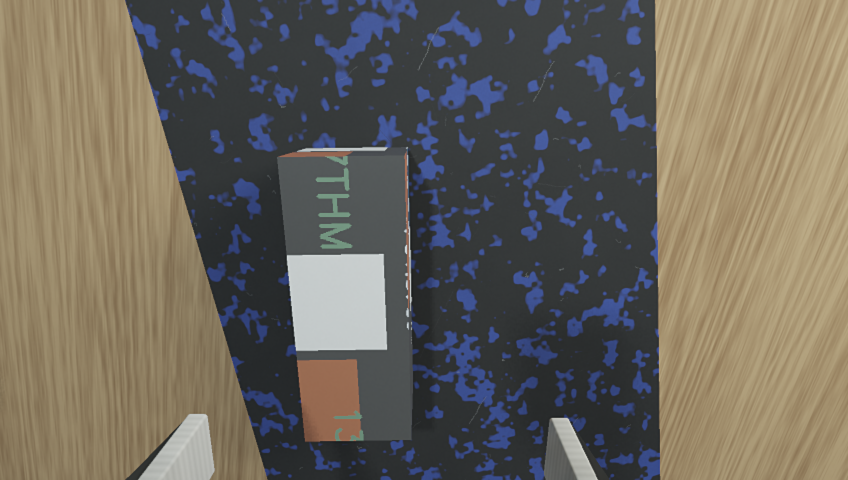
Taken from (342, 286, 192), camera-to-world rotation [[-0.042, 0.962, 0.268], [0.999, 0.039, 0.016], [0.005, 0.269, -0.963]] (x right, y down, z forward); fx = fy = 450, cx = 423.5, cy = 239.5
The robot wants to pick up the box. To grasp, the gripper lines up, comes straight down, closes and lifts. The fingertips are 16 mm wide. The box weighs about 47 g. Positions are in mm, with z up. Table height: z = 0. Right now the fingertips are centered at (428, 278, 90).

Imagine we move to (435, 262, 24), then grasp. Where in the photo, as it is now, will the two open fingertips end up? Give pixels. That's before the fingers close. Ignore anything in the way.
(245, 343) and (462, 346)

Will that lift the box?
Yes

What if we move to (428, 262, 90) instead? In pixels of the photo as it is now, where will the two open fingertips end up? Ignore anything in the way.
(150, 440) and (486, 444)

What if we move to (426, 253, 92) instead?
(112, 437) and (455, 441)

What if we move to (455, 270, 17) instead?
(272, 377) and (476, 379)

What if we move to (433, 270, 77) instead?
(205, 427) and (505, 430)

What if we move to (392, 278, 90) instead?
(197, 321) and (561, 326)

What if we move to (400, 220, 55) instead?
(74, 289) and (351, 293)

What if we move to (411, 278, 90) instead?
(206, 388) and (553, 392)

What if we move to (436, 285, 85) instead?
(247, 455) and (562, 459)
